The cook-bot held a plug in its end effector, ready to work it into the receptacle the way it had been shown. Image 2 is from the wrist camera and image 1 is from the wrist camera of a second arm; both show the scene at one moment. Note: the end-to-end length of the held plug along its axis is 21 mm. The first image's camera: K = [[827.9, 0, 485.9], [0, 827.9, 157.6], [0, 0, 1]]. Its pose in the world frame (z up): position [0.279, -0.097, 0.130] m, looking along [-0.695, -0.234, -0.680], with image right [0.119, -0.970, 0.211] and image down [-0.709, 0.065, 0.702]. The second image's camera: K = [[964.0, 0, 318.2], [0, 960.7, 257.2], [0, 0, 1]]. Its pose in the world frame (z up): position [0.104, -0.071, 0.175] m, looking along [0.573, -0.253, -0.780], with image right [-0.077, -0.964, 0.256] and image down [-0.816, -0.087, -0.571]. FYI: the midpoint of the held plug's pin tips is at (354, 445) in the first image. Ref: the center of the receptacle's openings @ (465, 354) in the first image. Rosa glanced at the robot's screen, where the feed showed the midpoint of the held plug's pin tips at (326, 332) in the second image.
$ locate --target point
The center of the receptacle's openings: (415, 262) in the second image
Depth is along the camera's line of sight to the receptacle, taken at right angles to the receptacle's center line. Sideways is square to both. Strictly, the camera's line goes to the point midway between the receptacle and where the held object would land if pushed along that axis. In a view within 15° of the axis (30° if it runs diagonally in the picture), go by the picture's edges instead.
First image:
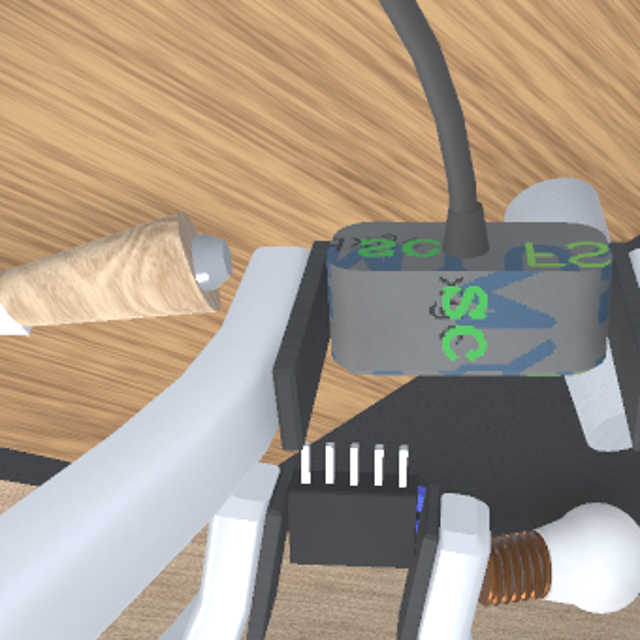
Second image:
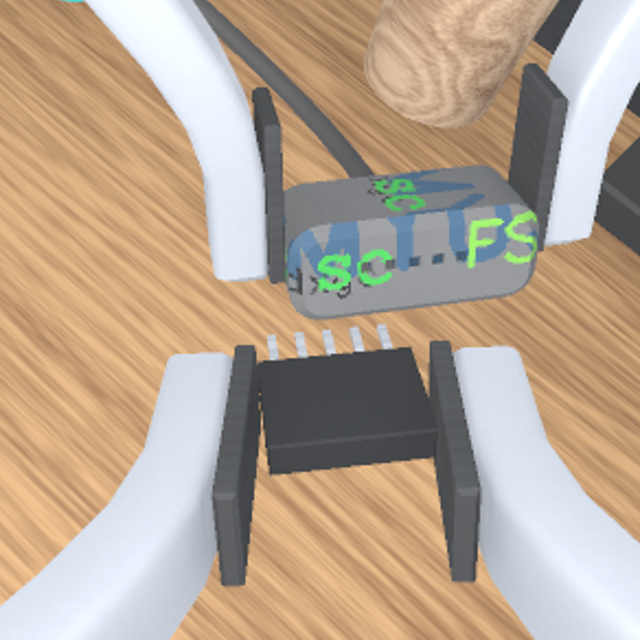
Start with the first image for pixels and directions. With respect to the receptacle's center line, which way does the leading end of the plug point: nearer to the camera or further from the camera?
Nearer
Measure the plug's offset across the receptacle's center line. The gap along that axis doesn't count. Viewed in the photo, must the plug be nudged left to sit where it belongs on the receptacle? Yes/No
No
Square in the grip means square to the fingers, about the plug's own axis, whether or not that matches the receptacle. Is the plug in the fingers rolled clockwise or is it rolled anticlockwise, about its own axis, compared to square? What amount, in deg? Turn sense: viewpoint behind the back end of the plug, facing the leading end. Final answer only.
Clockwise, 1°
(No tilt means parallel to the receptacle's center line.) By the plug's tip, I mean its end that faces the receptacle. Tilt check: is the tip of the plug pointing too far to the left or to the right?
right
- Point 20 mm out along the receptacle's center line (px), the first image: (464, 474)
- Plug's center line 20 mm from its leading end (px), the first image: (354, 548)
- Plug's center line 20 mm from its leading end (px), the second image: (351, 444)
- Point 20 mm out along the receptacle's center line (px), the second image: (458, 339)
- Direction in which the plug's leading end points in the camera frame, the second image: [-0.13, -0.55, 0.83]
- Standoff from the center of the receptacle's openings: 15.0 mm
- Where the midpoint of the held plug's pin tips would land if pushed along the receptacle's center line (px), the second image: (306, 275)
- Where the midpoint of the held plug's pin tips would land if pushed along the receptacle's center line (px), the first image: (350, 354)
